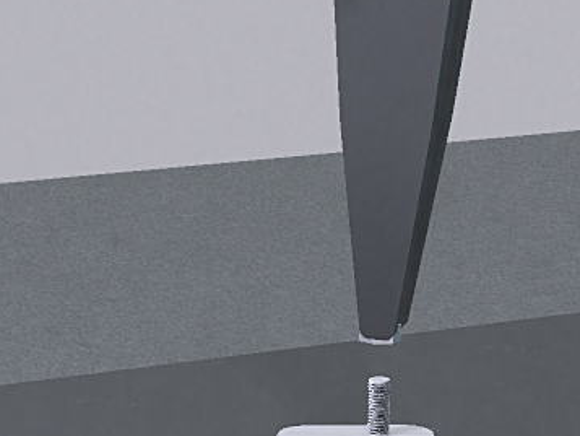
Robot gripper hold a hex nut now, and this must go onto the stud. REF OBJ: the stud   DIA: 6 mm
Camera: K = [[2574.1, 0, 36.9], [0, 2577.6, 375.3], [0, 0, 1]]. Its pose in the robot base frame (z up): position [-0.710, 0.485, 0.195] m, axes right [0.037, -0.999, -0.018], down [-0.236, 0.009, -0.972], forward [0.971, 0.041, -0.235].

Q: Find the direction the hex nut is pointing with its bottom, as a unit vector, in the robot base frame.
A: [-0.13, 0.05, -0.99]
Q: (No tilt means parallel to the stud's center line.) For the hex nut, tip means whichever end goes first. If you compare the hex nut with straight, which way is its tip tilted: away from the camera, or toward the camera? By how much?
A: Toward the camera, 8 degrees
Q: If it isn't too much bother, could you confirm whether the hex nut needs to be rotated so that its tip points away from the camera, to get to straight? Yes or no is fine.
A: Yes
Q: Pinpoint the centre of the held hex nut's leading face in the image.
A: [379, 342]
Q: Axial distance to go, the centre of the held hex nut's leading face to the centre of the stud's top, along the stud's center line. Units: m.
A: 0.0101 m
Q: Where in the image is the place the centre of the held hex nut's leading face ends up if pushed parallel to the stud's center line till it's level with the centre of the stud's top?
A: [378, 379]
